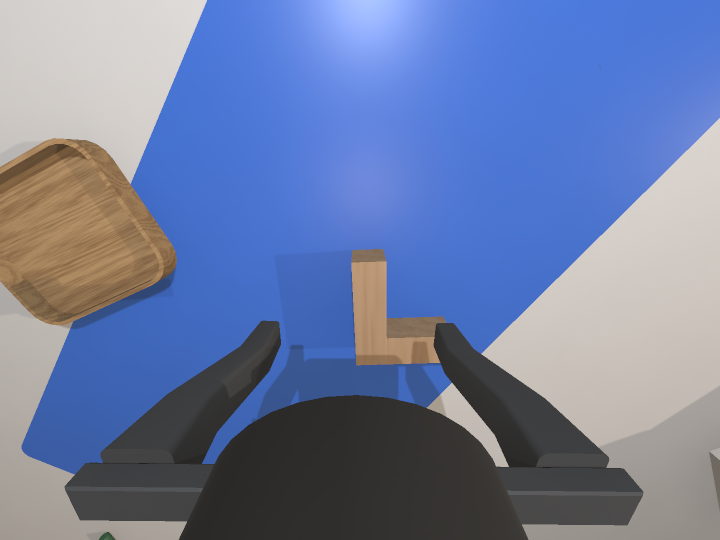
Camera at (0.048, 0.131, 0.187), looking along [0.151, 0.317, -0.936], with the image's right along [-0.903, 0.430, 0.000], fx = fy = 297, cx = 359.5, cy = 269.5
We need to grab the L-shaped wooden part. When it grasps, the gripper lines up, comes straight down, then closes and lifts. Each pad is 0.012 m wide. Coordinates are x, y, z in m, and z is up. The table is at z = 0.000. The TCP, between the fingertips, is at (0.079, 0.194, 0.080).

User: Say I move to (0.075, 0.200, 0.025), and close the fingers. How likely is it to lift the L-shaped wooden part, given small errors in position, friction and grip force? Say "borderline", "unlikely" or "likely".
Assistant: borderline

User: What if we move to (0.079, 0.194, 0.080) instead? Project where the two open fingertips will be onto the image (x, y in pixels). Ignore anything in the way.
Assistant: (280, 333) and (434, 335)

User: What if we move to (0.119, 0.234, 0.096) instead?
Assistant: (239, 461) and (389, 463)
